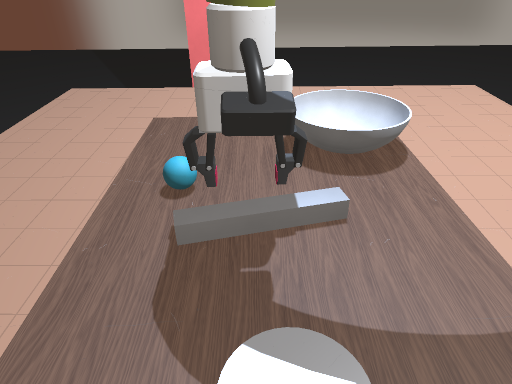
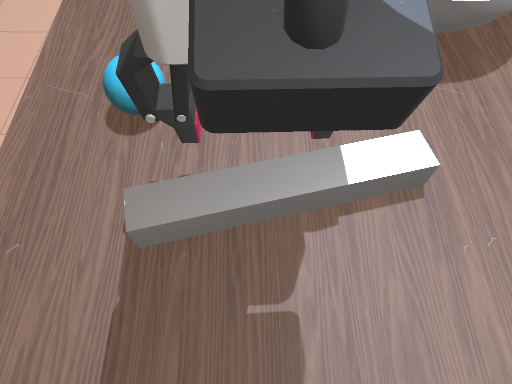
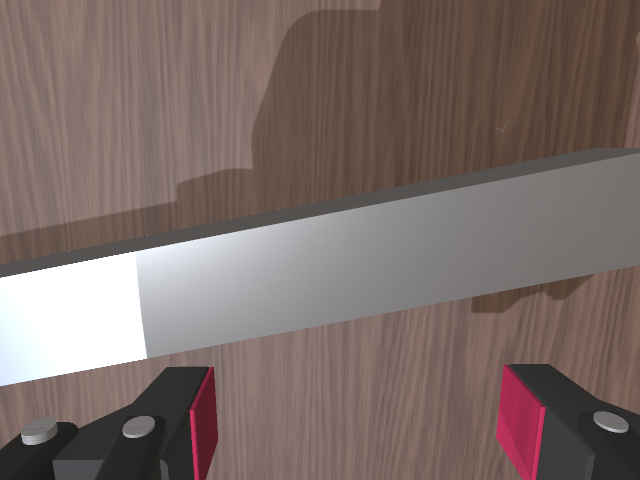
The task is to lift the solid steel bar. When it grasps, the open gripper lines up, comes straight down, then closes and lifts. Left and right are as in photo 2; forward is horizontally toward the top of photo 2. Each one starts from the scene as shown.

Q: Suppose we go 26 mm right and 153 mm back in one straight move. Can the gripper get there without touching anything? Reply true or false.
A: true

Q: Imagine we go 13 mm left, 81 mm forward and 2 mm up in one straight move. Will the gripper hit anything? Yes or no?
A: No

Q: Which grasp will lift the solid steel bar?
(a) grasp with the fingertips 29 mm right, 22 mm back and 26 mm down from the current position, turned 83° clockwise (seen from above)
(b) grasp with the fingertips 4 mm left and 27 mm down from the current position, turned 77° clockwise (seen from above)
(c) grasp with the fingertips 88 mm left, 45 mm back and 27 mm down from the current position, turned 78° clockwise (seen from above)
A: (a)

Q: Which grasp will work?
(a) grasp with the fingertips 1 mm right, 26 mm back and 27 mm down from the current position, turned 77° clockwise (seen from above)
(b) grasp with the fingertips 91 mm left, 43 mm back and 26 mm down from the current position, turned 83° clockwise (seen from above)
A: (a)

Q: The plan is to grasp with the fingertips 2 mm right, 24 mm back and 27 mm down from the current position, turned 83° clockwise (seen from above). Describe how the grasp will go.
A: It's held firmly, and lifts cleanly.

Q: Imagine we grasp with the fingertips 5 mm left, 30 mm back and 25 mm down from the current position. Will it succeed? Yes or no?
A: No

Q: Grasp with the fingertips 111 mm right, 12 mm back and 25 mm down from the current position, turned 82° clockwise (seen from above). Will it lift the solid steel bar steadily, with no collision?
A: No

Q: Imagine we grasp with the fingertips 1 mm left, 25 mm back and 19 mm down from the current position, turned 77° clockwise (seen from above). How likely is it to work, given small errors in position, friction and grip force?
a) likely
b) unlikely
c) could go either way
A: c

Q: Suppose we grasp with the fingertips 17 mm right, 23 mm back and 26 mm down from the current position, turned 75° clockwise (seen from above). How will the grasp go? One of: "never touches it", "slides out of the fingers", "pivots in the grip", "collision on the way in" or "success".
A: success

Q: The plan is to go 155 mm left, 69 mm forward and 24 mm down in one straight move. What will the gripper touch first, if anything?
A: The ball

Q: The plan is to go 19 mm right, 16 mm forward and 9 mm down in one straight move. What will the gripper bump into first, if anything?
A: Nothing
